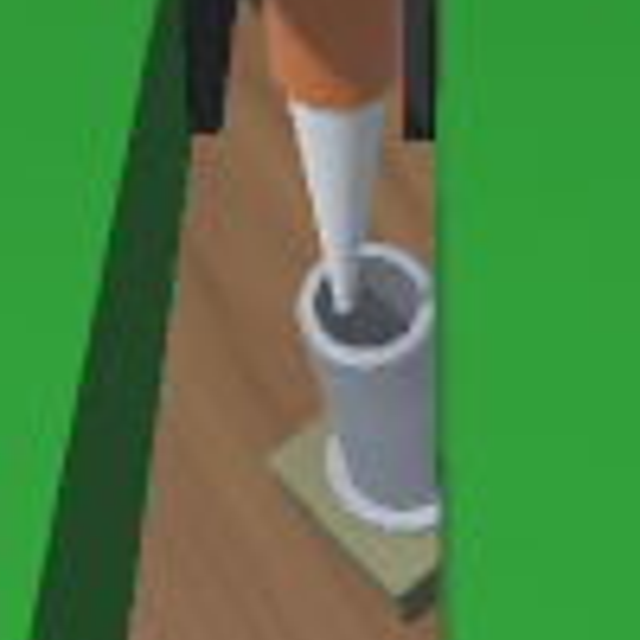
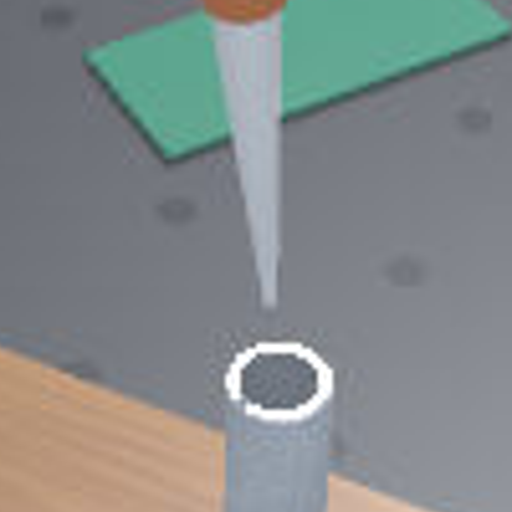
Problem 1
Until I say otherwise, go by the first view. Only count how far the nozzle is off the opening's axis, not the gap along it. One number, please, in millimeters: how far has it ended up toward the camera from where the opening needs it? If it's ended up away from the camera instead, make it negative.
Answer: +3.6 mm
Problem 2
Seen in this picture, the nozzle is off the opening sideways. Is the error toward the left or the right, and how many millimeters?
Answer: Toward the left, 1.9 mm
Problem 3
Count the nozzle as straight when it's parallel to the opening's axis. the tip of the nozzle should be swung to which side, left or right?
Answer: right
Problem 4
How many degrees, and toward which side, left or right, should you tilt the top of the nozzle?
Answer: 4 degrees, left
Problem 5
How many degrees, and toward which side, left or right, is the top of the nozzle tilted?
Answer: 4 degrees, right
